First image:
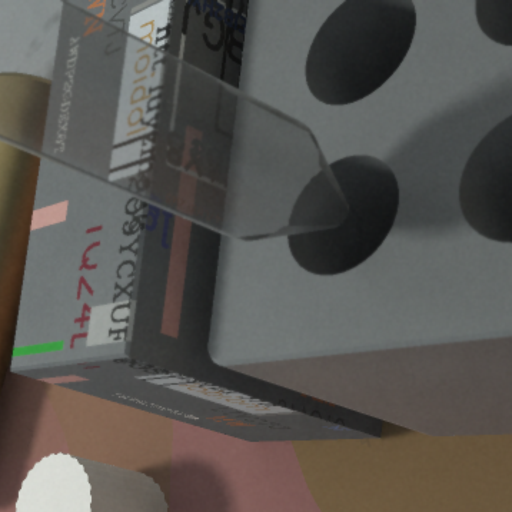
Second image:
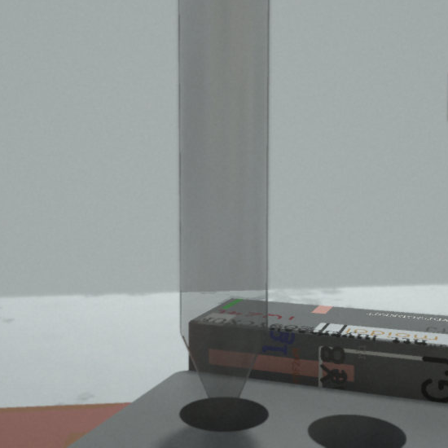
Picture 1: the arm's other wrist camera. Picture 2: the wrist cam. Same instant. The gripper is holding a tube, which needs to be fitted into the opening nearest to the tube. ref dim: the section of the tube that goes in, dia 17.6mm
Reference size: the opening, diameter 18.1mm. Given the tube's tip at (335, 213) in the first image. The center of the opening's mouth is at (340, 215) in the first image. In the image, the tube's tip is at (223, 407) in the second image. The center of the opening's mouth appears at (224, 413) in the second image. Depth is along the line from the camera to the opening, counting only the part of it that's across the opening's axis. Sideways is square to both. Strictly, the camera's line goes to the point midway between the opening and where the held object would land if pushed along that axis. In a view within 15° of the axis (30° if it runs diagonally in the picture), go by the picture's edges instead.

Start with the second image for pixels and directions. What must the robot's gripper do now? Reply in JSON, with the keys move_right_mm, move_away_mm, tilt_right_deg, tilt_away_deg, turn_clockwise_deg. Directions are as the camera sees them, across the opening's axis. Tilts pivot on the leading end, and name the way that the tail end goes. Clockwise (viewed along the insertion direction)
{"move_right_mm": 0.1, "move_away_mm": -0.1, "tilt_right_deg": 0, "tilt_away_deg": 0, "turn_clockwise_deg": 0}
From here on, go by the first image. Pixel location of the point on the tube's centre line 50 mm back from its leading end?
(79, 93)
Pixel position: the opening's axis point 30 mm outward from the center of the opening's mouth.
(197, 148)
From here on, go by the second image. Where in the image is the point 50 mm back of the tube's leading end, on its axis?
(223, 158)
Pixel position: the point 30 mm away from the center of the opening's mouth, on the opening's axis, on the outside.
(224, 265)
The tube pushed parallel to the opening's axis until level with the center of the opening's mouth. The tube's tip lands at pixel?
(223, 413)
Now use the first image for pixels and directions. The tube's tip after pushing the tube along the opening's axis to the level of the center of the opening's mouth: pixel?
(340, 215)
